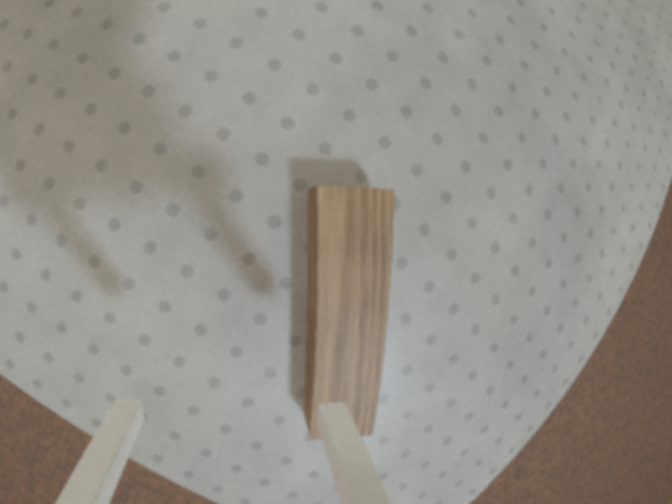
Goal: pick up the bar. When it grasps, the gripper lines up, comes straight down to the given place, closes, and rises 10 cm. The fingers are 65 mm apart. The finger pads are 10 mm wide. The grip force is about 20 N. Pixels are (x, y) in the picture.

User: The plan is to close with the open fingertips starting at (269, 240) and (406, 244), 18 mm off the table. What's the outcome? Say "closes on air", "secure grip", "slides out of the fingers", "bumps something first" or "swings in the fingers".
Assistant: secure grip
